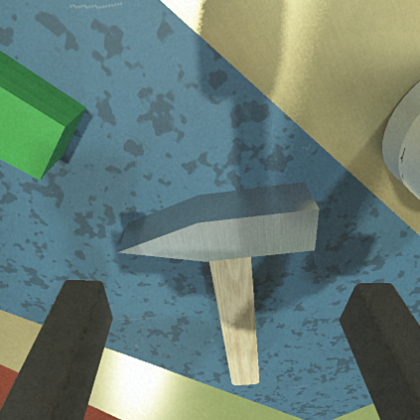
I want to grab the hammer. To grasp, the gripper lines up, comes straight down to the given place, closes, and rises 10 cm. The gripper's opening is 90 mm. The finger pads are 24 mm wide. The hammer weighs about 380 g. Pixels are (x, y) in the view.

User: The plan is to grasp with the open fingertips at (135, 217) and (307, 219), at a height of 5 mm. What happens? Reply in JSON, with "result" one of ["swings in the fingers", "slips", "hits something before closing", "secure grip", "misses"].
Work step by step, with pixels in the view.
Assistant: Way in: a finger hits the hammer at (129, 247).
Answer: {"result": "hits something before closing"}
